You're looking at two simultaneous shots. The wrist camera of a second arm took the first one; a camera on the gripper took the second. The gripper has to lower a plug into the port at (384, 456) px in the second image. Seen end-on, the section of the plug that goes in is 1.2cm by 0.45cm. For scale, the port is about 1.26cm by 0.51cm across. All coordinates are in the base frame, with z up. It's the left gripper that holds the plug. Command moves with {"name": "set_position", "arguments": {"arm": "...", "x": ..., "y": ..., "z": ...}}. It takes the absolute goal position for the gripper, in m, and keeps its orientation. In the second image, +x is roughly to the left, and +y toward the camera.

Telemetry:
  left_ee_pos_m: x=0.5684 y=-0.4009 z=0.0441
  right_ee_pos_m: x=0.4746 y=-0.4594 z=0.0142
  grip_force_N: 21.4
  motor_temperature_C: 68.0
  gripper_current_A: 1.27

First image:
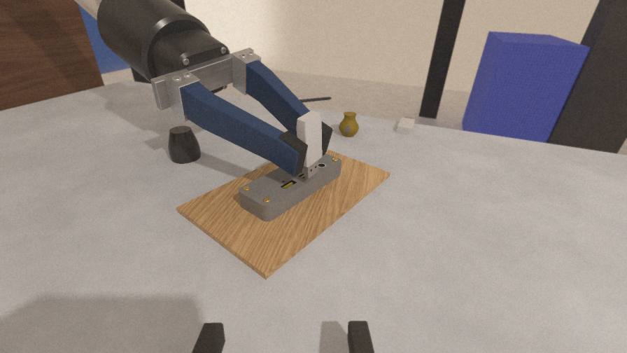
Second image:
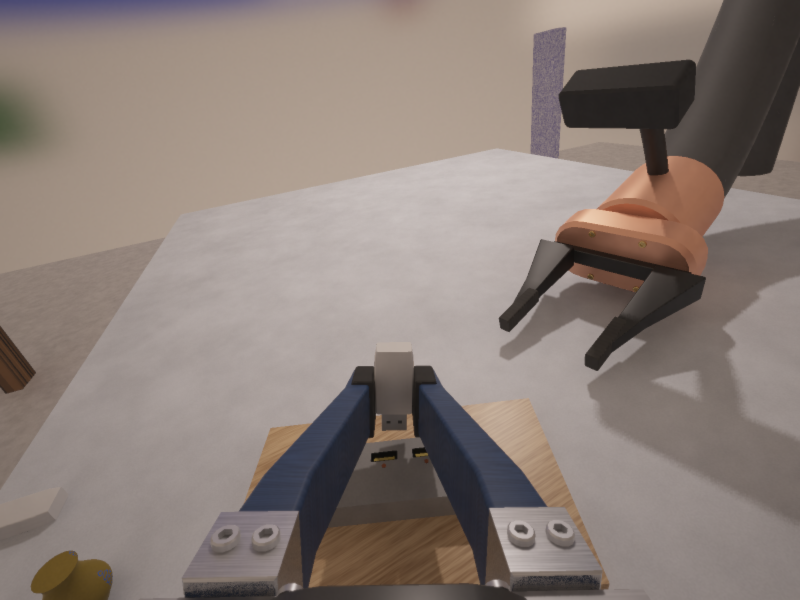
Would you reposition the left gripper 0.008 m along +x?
{"name": "set_position", "arguments": {"arm": "left", "x": 0.5764, "y": -0.4009, "z": 0.0441}}
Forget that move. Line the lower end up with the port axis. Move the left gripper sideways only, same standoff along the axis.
{"name": "set_position", "arguments": {"arm": "left", "x": 0.5746, "y": -0.3911, "z": 0.0441}}
